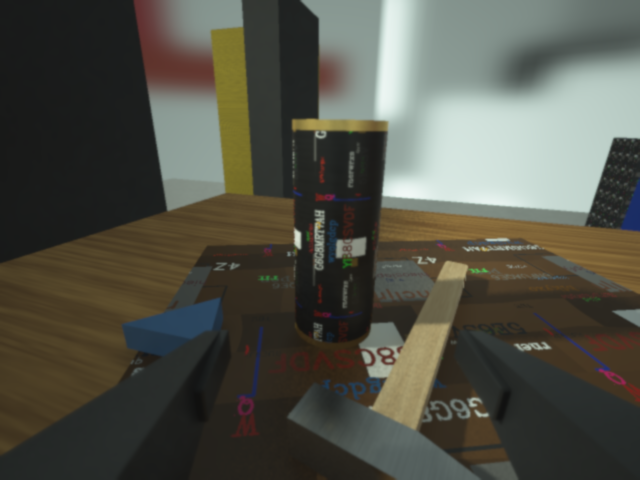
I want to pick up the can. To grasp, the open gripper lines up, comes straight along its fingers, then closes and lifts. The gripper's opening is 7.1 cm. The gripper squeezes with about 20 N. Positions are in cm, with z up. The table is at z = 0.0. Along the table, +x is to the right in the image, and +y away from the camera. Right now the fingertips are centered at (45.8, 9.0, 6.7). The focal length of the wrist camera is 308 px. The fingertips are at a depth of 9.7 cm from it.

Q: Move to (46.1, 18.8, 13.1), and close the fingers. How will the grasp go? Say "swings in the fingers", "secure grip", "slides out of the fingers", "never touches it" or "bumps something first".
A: secure grip
